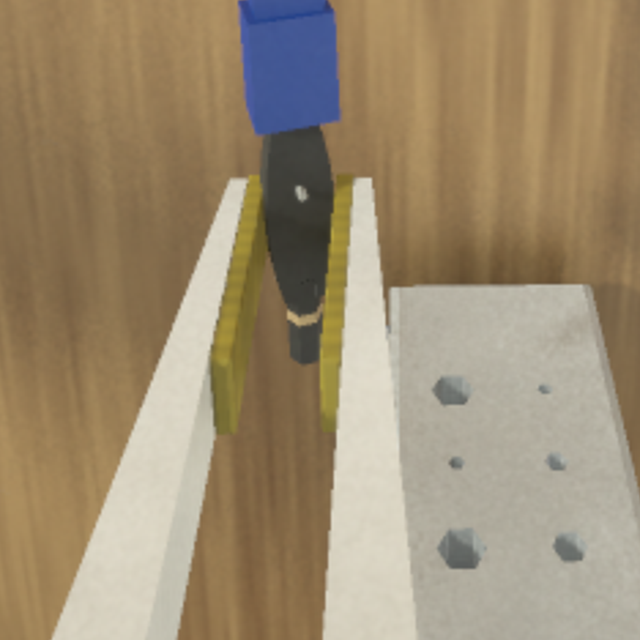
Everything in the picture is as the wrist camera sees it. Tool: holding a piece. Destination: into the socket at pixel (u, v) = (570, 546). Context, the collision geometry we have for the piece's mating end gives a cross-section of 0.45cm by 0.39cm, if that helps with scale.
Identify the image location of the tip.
(307, 354)

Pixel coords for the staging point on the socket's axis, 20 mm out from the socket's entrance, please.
(577, 427)

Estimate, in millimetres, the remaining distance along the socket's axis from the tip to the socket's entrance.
25 mm

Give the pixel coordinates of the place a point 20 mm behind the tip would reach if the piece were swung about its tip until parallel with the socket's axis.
(301, 223)

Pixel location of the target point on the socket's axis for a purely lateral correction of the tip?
(579, 393)

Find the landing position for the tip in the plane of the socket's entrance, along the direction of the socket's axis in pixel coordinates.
(313, 503)

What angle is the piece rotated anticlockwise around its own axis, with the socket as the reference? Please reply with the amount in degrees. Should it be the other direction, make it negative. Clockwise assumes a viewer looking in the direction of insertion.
17

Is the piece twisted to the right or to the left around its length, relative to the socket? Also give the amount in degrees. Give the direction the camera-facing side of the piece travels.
17° right

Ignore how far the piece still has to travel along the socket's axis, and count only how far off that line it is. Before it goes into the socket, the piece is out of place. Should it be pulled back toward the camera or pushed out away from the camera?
Pulled back

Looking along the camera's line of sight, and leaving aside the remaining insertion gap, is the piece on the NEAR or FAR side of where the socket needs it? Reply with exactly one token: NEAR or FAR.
FAR

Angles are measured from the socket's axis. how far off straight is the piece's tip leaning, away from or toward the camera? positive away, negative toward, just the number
-3°

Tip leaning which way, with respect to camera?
Toward the camera.

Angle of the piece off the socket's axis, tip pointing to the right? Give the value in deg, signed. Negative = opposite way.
1
